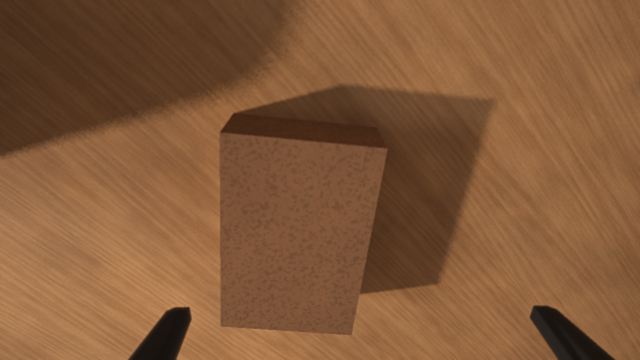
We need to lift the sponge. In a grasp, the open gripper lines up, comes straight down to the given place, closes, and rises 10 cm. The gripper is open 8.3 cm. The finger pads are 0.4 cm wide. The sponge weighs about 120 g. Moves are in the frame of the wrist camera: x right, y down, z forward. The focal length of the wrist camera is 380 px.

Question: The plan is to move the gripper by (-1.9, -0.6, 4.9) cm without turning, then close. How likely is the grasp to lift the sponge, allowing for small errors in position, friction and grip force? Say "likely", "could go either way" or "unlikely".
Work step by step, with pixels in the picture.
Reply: Open fingertips: (186, 249) and (408, 249)
Their height above the table: 3.7 cm
Way in: clear.
Between the pads: nothing. They close 1.1 cm short of it.
Answer: unlikely

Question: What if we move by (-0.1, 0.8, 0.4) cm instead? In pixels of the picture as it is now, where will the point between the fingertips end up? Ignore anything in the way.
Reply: (354, 337)

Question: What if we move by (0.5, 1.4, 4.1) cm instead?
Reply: (363, 309)

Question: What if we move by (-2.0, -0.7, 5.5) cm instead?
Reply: (294, 243)

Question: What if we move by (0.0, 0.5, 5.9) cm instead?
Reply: (345, 272)

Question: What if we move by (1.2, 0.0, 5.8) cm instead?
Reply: (375, 260)

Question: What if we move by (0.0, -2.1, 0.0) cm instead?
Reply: (362, 224)

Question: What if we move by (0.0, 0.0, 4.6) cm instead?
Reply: (348, 267)
